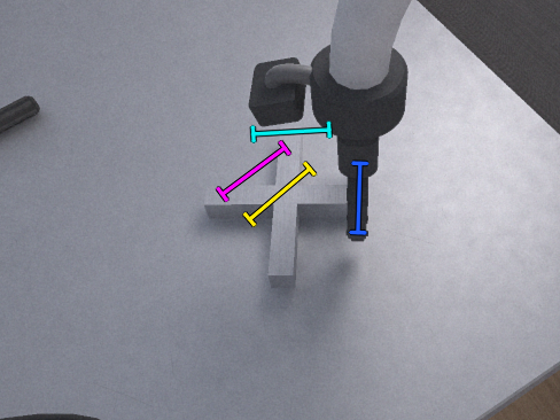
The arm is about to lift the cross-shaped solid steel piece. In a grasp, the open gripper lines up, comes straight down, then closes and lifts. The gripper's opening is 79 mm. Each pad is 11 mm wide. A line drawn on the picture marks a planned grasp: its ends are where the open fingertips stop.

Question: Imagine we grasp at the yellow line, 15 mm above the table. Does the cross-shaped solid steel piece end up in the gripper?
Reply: Yes.
